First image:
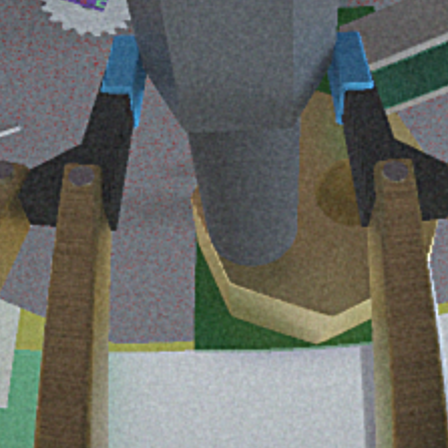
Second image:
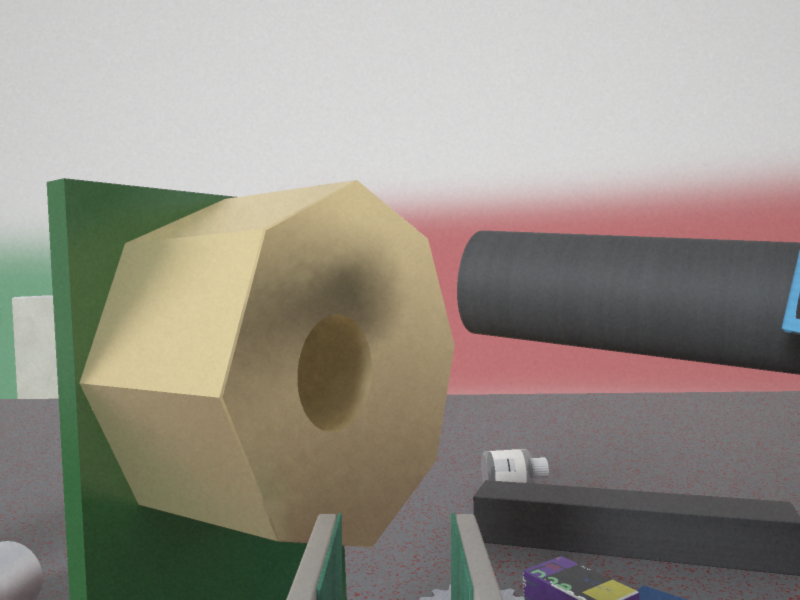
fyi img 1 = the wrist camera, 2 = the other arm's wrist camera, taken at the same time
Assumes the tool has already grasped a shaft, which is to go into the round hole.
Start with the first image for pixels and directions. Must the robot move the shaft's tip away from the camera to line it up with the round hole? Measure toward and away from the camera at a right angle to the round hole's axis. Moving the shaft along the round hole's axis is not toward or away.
Yes
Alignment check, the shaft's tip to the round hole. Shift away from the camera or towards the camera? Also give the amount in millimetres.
Away, 30.2 mm
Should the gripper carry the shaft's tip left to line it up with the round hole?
No
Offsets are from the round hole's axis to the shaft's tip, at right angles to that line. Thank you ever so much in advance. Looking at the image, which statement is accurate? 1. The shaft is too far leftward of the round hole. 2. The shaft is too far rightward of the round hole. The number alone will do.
1
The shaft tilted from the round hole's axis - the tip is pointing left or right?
Right
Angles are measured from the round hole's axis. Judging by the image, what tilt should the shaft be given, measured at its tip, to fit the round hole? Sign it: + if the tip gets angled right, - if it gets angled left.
-4.3°
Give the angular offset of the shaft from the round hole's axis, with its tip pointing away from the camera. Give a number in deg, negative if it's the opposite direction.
-5.1
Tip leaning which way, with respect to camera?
Toward the camera.
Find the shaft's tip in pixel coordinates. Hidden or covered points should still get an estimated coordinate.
(252, 227)
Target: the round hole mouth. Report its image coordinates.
(353, 191)
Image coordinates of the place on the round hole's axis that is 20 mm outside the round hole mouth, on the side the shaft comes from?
(361, 167)
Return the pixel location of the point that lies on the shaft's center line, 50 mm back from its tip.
(244, 141)
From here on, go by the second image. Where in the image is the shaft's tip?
(479, 282)
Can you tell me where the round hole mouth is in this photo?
(337, 372)
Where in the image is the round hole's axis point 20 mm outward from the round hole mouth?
(404, 377)
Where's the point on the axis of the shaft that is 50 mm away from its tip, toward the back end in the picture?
(671, 298)
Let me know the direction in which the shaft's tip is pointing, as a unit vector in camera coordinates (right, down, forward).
[-0.86, -0.09, 0.51]
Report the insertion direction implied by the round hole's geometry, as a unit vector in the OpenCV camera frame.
[-0.83, 0.02, 0.55]
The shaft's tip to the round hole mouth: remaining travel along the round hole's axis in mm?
20.8 mm
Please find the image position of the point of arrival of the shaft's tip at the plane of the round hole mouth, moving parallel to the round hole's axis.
(416, 284)
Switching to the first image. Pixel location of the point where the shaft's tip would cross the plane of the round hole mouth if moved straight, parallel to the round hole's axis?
(251, 247)
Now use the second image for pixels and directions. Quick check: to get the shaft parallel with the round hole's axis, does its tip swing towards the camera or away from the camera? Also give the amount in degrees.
Away, 3.4°
